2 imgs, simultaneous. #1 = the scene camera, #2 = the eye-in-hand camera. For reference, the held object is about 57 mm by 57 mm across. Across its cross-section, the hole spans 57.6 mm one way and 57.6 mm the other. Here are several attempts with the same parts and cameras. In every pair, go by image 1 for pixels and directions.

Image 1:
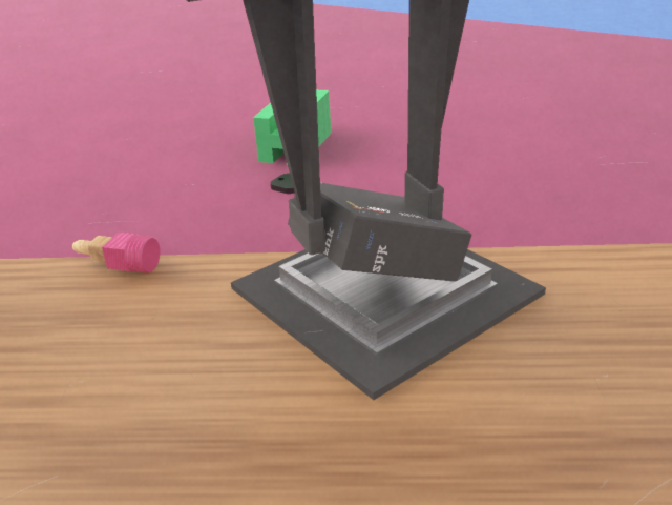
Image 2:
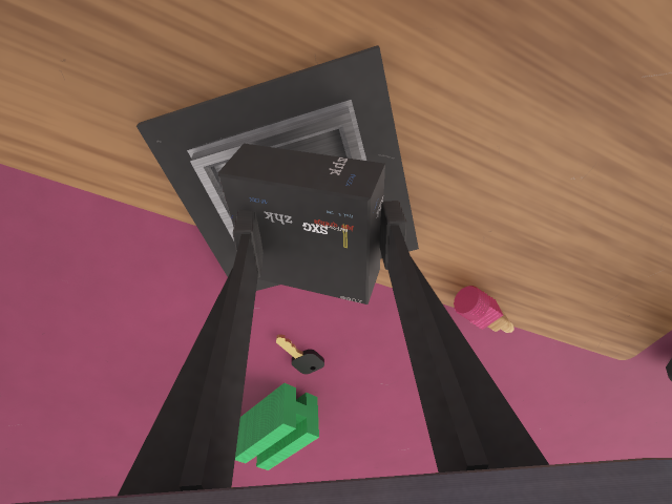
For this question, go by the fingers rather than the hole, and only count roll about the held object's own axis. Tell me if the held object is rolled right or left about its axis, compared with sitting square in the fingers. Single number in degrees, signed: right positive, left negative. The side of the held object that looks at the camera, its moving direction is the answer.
1
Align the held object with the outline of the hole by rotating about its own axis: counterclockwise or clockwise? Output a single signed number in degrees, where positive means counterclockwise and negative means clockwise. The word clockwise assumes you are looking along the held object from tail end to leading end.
14
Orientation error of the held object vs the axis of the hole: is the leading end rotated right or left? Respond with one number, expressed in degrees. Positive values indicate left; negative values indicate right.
17
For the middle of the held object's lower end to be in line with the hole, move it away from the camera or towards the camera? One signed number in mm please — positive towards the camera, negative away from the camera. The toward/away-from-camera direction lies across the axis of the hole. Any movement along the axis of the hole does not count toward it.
-9.9

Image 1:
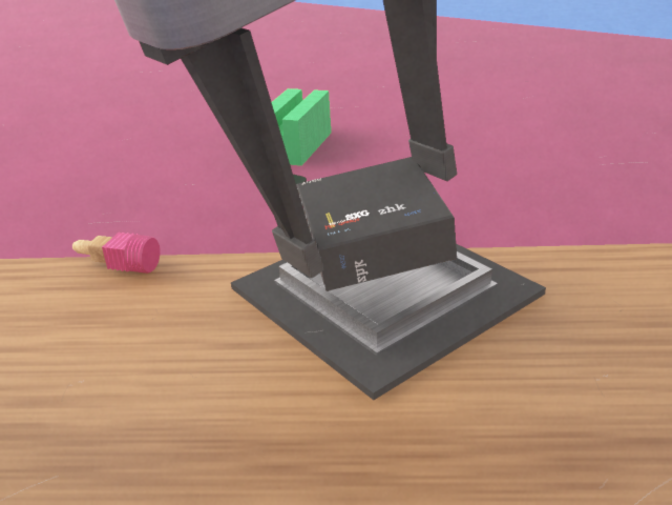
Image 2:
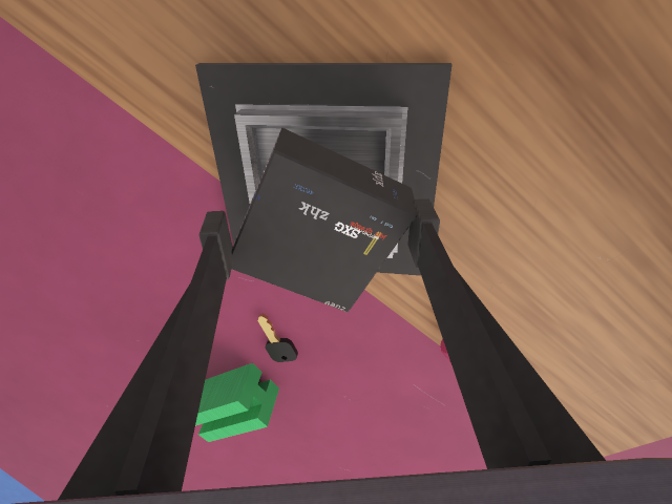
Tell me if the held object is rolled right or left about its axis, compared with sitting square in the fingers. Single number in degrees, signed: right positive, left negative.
-28
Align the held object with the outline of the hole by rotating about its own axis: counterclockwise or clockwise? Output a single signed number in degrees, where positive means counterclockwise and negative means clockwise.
28
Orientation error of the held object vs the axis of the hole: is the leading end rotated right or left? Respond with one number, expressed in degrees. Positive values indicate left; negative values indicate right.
-6
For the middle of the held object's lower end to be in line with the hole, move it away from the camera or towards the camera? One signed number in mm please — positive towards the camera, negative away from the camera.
0.2

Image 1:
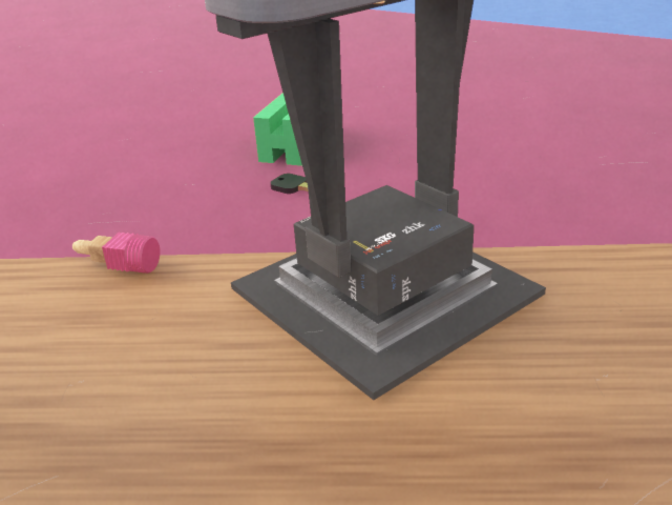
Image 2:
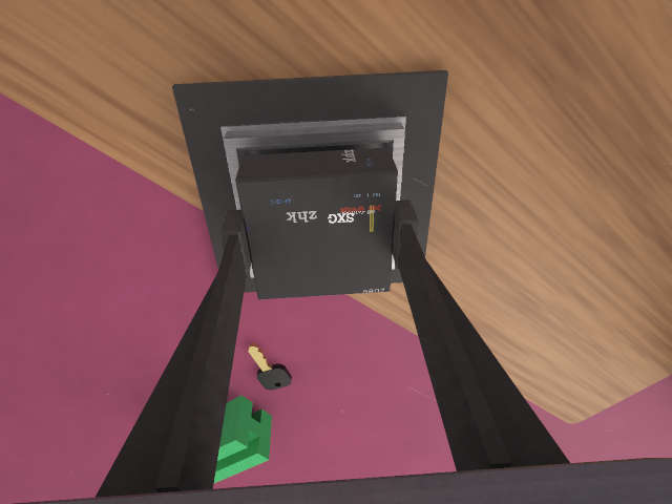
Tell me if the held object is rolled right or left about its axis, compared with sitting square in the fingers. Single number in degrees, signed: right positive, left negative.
0
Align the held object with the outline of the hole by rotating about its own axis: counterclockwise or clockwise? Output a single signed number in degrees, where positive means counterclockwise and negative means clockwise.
0
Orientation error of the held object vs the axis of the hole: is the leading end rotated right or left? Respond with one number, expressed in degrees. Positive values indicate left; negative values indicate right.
0
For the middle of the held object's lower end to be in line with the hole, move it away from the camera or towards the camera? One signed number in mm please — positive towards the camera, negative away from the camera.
0.0

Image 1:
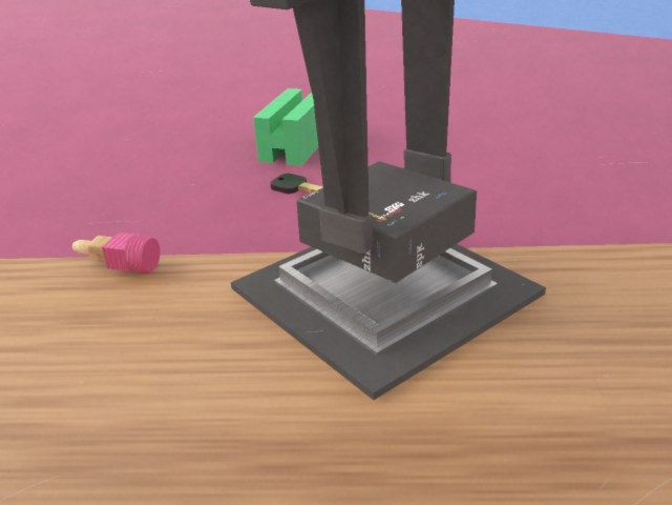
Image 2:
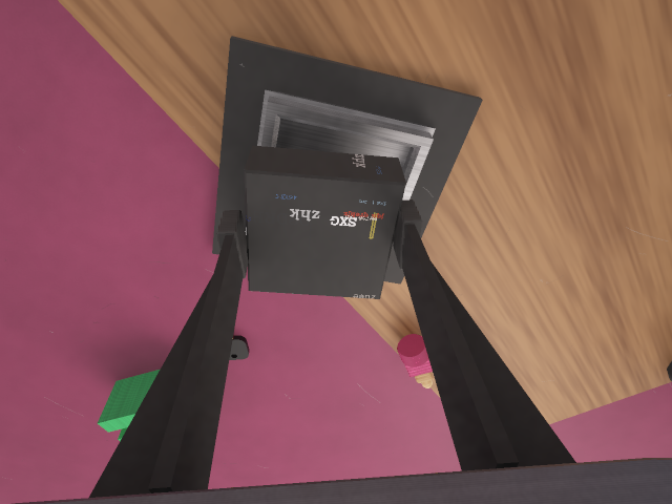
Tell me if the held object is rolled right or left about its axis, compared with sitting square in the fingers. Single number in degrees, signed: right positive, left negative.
-7
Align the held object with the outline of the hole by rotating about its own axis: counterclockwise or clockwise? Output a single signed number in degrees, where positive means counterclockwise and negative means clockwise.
-8
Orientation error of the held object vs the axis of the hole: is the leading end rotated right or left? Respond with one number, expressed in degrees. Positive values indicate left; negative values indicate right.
1
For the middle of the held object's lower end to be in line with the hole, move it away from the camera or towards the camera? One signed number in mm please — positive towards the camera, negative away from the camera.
5.8

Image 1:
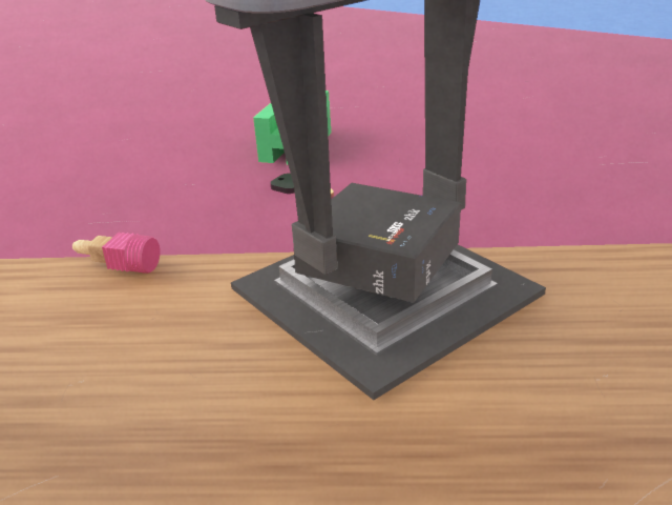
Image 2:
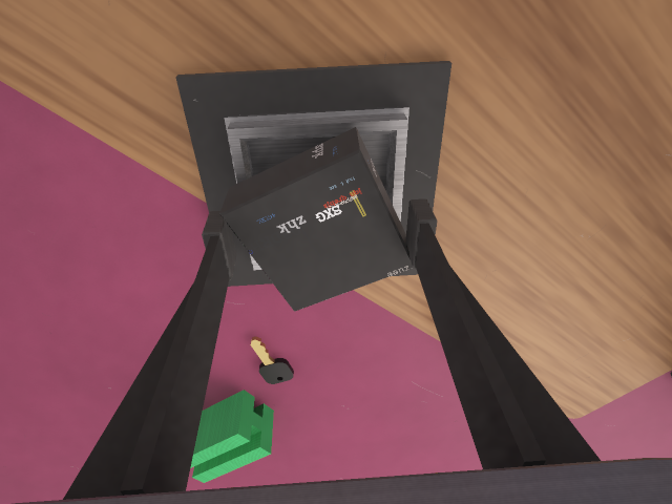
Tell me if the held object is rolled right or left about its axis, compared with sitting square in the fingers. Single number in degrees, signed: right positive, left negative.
24
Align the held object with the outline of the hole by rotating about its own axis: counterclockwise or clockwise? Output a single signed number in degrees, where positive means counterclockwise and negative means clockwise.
-24
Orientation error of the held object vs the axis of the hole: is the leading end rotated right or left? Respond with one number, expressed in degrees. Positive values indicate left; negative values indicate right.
2
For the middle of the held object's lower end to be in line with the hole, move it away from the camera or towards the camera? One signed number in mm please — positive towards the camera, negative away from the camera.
2.1
